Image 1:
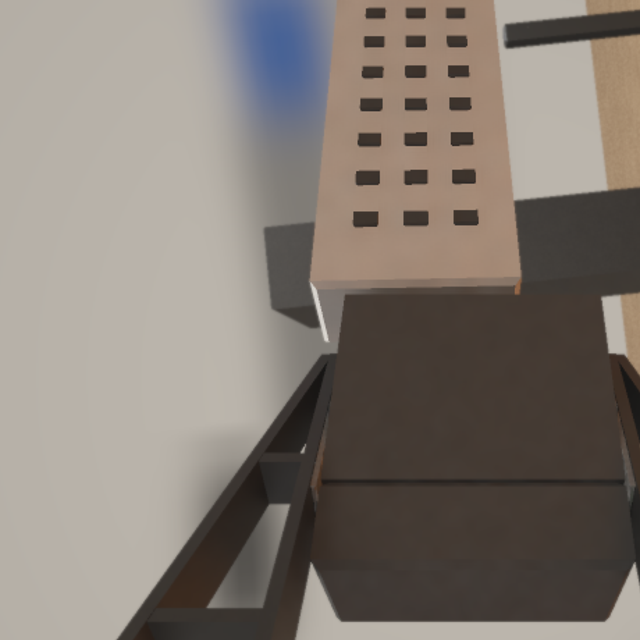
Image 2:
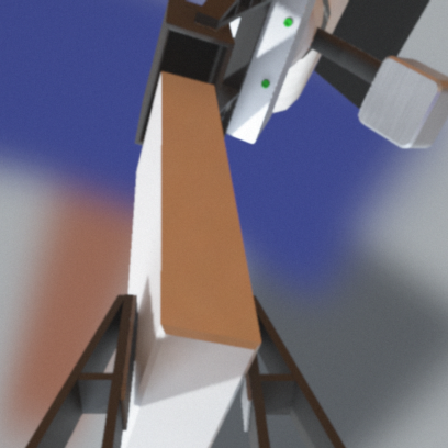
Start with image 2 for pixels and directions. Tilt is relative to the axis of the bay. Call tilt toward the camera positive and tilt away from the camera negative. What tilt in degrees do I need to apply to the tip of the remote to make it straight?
-3°

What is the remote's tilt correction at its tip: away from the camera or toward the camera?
The tip needs 3° away from the camera.

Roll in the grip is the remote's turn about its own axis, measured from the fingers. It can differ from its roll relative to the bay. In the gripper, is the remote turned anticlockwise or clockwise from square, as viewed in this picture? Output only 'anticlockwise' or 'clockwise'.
clockwise

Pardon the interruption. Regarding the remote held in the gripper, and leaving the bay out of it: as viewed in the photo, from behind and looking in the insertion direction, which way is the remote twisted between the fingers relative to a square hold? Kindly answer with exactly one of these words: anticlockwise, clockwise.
clockwise

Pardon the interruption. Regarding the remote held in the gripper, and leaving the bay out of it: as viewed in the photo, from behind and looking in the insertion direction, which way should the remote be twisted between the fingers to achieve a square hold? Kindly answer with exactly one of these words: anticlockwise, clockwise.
anticlockwise

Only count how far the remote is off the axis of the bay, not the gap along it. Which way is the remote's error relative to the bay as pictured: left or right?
Left

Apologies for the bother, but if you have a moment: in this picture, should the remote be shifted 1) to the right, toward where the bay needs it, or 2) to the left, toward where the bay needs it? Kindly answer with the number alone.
1

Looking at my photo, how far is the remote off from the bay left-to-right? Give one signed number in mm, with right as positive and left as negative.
-2.8 mm

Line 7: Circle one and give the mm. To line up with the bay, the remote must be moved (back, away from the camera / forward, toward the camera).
Forward, toward the camera, 10.8 mm

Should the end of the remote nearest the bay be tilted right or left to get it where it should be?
right

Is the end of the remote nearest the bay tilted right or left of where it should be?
left
